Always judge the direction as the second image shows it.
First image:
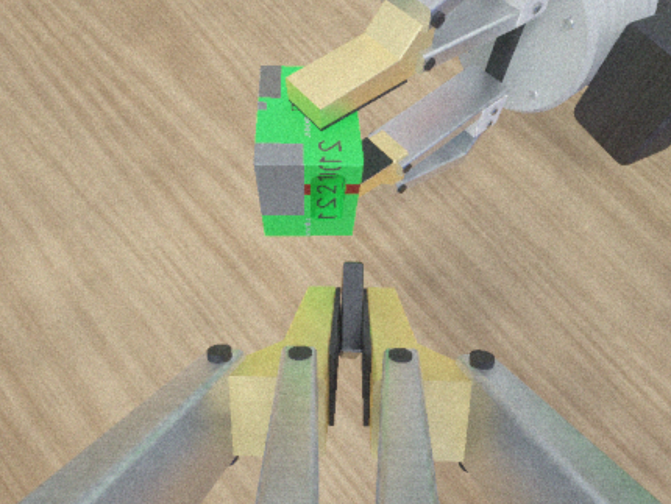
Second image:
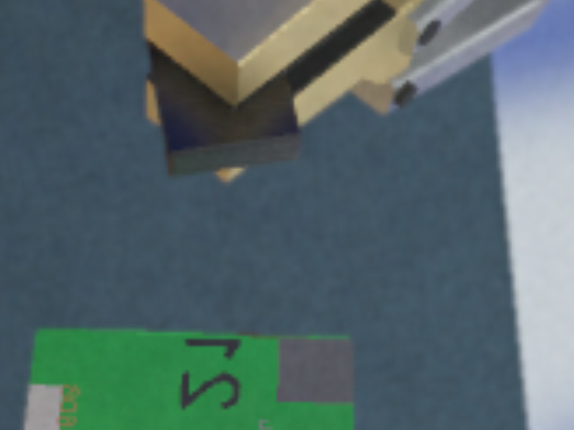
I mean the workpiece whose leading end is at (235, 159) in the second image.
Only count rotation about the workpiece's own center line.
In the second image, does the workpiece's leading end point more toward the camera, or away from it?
toward
